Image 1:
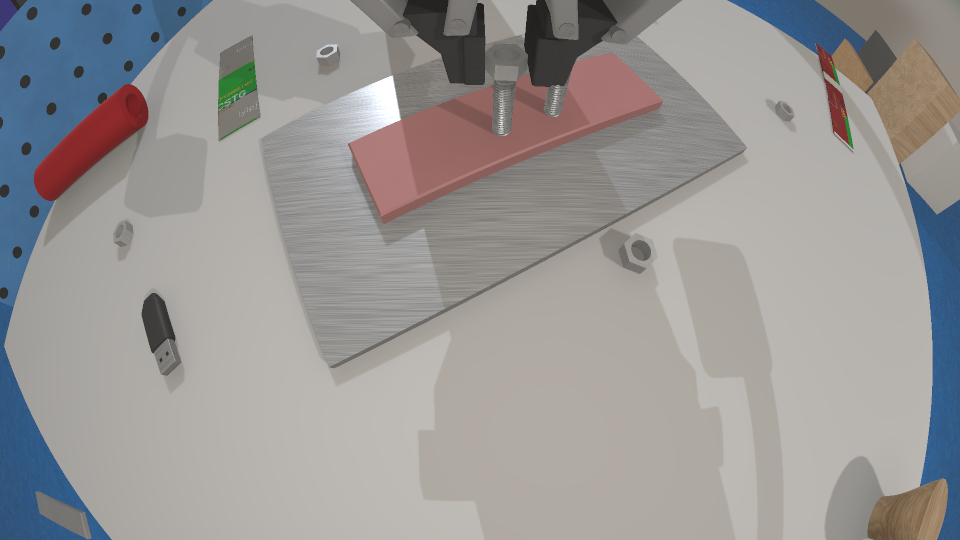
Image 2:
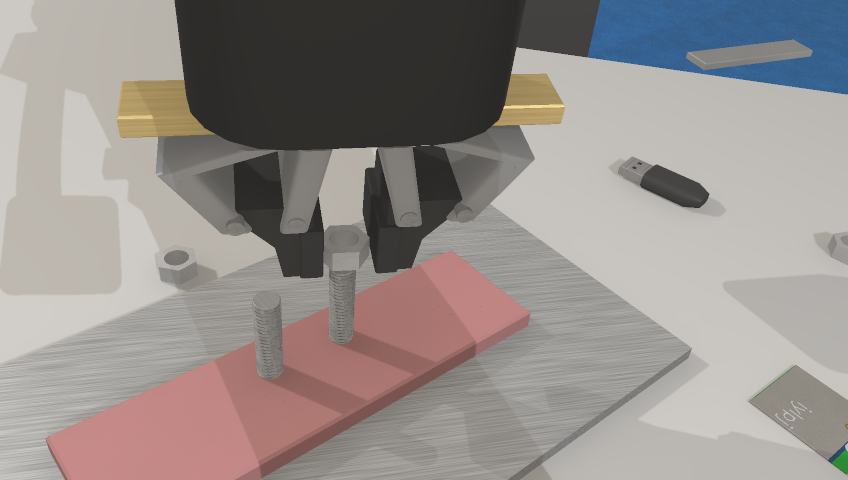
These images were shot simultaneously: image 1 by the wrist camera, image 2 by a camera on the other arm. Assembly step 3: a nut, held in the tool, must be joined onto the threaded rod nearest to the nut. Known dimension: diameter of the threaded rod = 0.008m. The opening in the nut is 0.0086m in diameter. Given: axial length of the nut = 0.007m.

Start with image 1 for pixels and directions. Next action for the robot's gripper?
It's lined up and straight, so slide it straight on.
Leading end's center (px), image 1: (505, 69)
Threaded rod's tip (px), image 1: (505, 77)
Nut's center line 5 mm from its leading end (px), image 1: (506, 58)
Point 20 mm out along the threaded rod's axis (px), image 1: (508, 30)
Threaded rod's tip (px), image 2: (342, 266)
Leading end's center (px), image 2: (343, 257)
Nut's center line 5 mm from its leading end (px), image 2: (343, 243)
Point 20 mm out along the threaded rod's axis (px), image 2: (344, 210)
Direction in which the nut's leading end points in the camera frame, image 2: [-0.08, 0.79, 0.61]
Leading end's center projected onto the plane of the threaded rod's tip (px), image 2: (343, 266)
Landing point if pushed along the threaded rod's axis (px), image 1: (504, 77)
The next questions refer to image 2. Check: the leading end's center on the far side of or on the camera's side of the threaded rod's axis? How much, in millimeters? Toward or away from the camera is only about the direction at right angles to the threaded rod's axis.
0 mm
